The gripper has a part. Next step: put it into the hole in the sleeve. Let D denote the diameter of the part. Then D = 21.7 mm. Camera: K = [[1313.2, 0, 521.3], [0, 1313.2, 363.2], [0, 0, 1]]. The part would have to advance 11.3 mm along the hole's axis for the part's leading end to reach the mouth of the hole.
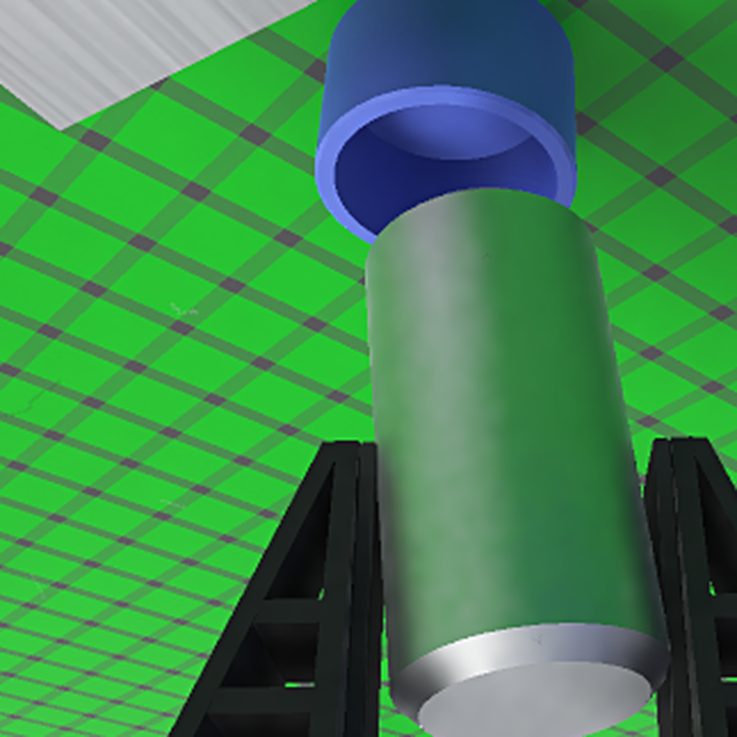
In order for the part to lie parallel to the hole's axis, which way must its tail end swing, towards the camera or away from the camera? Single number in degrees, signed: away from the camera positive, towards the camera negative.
1

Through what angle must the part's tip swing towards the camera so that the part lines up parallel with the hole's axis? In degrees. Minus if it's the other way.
1

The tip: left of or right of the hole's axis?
Right

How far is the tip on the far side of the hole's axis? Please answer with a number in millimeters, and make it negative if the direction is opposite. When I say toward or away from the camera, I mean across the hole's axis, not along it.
-3.6

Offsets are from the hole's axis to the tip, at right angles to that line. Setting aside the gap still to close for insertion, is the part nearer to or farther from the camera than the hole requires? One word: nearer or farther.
nearer

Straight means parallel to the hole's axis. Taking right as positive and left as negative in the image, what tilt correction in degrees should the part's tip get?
7°

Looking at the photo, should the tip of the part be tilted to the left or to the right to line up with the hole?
To the right.
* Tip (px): (479, 250)
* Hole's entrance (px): (446, 184)
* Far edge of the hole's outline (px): (444, 254)
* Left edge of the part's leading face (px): (385, 255)
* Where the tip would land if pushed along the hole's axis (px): (481, 161)
